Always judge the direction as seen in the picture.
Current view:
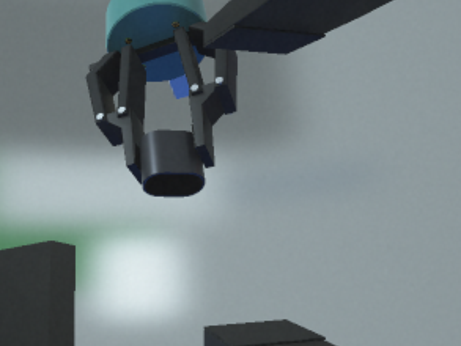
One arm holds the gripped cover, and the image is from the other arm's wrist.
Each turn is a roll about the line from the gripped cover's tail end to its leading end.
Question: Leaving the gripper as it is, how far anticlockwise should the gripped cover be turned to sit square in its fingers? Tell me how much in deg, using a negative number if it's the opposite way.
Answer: 28
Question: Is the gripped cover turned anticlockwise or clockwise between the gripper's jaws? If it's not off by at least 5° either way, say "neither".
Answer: Clockwise
